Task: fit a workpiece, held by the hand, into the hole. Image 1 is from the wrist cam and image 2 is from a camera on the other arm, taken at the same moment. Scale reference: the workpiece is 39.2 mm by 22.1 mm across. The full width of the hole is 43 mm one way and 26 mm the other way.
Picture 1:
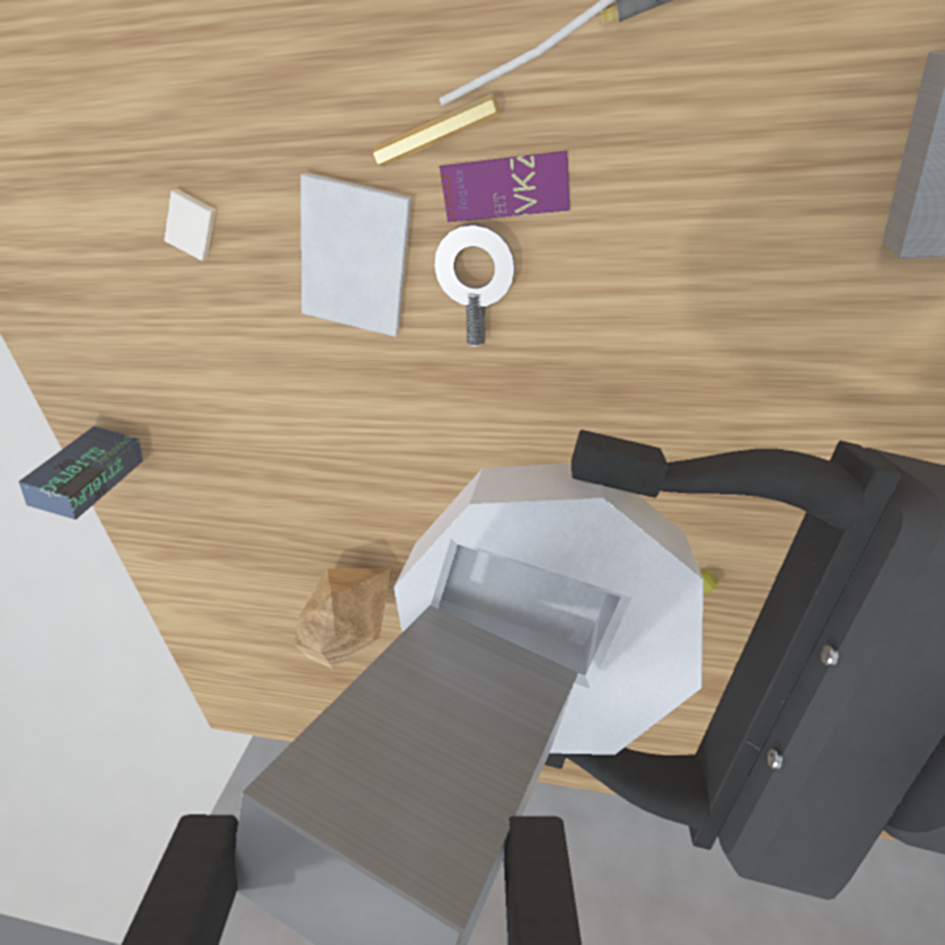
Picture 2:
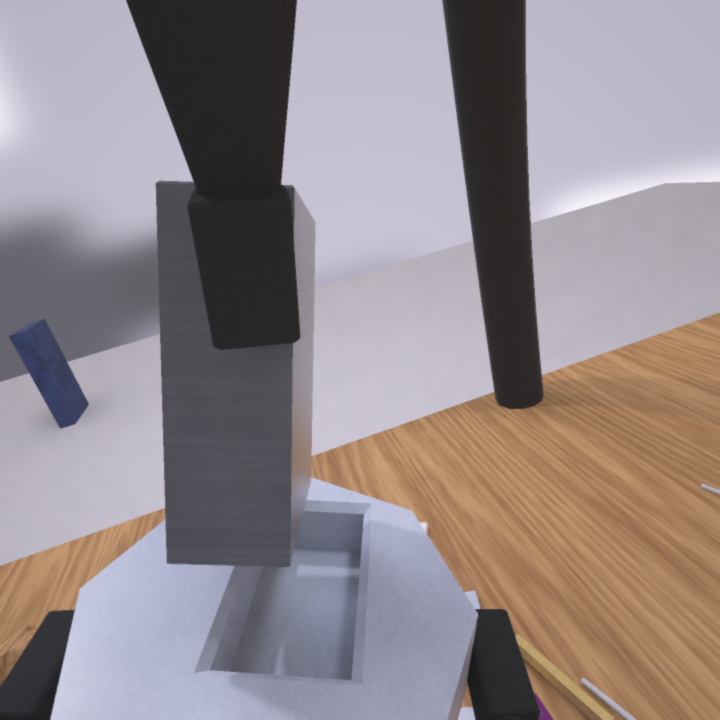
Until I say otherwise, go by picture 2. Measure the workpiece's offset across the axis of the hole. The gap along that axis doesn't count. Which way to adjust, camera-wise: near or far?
Near.
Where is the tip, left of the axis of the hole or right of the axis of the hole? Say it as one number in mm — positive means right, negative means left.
-9.5
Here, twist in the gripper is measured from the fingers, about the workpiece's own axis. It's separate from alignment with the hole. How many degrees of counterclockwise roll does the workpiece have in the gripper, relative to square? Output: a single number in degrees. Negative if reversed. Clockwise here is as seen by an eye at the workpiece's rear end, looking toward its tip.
-13.0
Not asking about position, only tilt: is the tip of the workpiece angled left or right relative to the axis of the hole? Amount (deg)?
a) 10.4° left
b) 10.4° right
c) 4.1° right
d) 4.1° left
d
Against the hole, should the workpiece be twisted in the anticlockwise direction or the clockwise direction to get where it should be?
clockwise
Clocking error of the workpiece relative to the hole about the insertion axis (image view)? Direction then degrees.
CCW 3.4 deg
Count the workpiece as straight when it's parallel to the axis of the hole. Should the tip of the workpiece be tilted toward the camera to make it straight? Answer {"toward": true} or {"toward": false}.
{"toward": false}
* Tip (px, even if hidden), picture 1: [491, 672]
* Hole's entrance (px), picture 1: [522, 616]
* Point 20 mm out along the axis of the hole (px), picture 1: [516, 666]
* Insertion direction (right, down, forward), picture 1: [0.14, -0.36, 0.92]
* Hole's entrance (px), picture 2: [300, 571]
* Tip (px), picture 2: [252, 516]
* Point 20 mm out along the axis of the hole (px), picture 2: [297, 499]
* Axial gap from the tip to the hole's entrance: 11.5 mm
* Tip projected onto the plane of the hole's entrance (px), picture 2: [256, 555]
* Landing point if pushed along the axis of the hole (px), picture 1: [496, 644]
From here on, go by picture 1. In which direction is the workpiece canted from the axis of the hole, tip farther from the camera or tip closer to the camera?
Farther
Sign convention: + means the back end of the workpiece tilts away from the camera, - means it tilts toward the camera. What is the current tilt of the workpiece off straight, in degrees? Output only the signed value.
-2.8
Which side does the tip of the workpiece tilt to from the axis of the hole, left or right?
Right
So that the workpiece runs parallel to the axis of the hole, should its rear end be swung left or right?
Right
